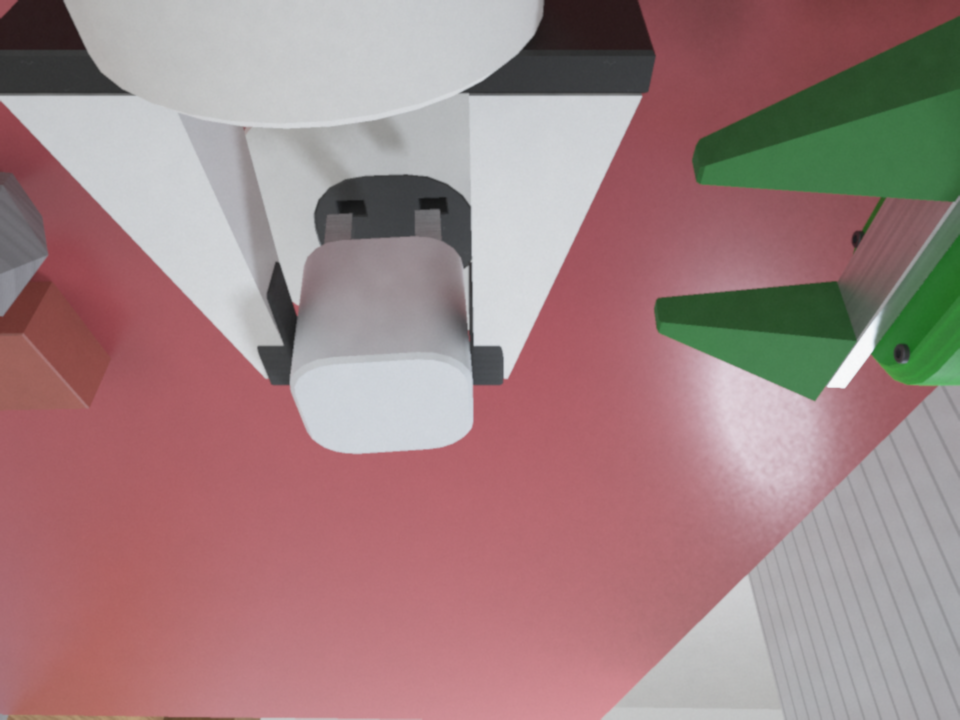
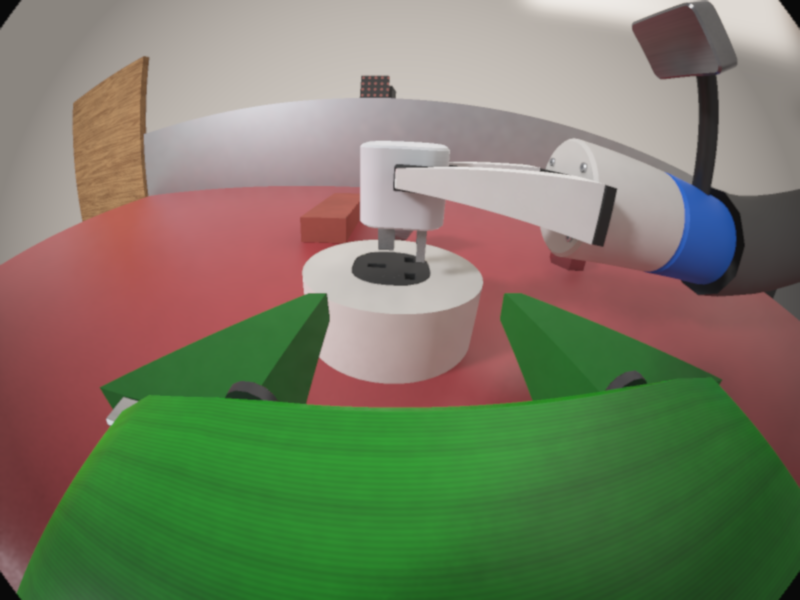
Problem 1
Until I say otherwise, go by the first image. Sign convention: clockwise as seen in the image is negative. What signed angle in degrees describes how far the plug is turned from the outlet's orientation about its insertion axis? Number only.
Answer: -2
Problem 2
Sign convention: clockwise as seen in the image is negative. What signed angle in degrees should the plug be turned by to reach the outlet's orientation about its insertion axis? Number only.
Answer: 2
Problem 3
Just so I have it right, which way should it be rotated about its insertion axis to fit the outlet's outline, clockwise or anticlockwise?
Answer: Anticlockwise
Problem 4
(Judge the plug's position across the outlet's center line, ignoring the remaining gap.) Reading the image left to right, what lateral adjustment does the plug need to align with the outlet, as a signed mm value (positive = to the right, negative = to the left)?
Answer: +1.9 mm
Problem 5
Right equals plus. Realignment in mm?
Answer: 1.9 mm
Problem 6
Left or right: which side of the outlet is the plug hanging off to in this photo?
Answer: left
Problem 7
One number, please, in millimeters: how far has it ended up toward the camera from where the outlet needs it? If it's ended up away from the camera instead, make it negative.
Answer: +4.1 mm
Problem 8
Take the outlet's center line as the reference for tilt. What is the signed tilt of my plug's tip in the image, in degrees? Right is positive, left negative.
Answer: -5°
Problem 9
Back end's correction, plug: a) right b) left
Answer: b
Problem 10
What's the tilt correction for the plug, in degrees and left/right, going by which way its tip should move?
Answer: 5° right
